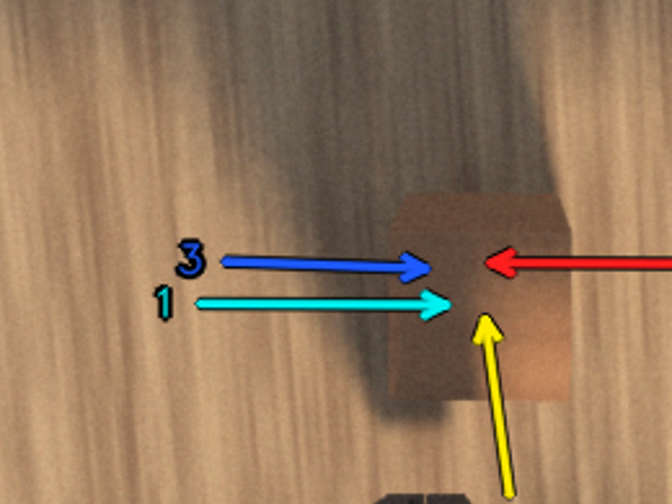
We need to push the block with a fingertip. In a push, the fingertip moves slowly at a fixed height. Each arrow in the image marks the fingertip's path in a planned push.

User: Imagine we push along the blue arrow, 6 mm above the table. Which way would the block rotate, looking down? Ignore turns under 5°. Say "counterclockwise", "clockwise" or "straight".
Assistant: straight
